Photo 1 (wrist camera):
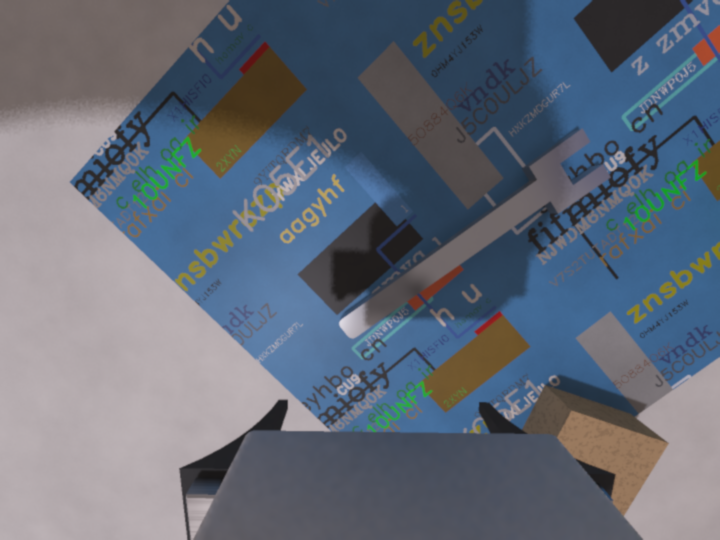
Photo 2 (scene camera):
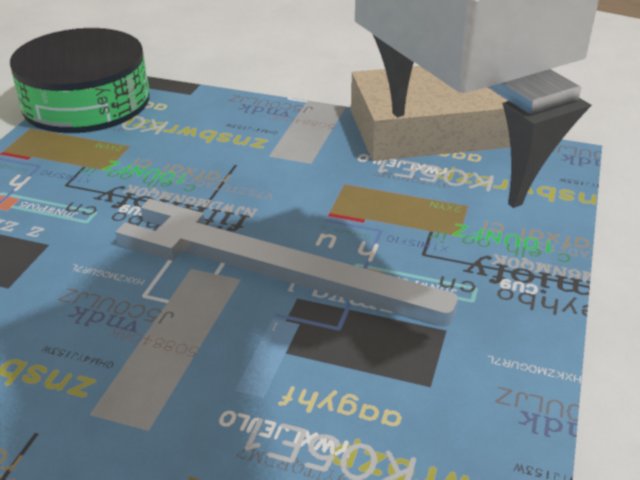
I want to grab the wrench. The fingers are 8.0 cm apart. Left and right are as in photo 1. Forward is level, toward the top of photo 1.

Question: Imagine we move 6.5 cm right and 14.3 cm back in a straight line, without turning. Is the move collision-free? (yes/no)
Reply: yes
